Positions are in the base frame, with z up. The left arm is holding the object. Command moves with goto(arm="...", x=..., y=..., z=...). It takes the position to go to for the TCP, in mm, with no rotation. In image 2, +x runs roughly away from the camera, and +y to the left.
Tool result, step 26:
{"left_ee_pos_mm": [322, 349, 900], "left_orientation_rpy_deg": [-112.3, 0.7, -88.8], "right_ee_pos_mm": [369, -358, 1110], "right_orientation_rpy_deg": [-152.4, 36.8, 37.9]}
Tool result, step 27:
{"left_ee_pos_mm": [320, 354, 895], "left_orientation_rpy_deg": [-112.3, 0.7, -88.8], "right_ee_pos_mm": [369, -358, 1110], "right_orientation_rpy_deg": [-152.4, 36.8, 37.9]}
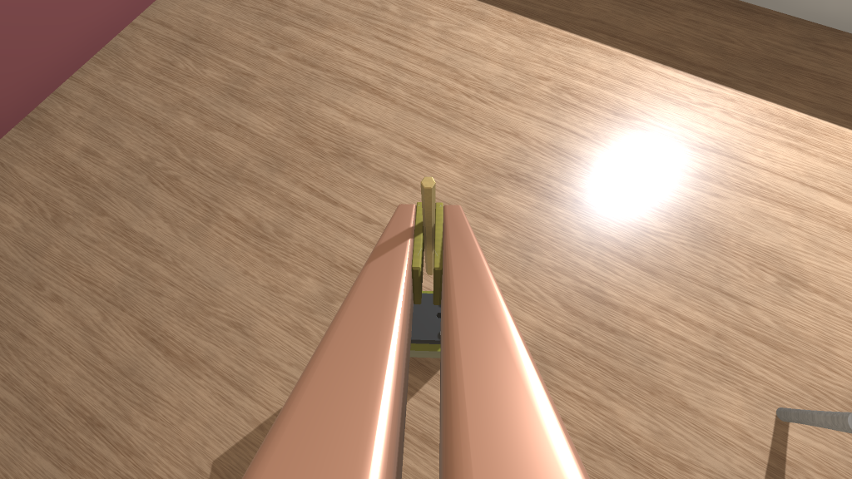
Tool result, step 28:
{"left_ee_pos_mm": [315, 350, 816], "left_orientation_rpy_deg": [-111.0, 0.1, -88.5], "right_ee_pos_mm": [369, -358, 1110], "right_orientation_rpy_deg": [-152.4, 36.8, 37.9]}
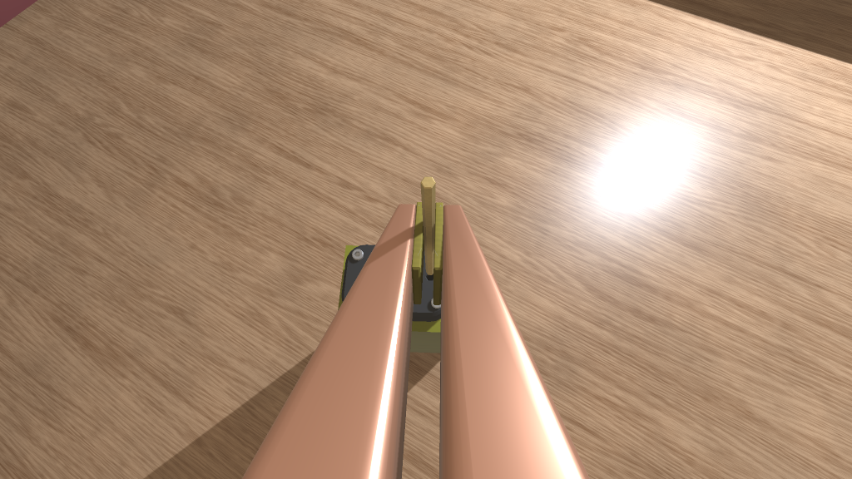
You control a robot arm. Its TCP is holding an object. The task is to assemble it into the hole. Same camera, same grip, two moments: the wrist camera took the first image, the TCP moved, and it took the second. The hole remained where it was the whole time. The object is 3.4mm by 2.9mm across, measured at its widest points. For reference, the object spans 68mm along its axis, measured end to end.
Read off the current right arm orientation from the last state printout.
[-152.4, 36.8, 37.9]

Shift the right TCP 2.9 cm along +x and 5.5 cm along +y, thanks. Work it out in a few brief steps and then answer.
Now at [369, -358, 1110]
Move by [29, 55, 0]
x: 369 + 29 = 398
y: -358 + 55 = -303
z: 1110 + 0 = 1110
So: goto(arm="right", x=398, y=-303, z=1110)

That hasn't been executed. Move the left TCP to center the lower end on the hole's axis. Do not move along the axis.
goto(arm="left", x=315, y=350, z=816)

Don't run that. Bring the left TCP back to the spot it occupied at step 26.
goto(arm="left", x=322, y=349, z=900)
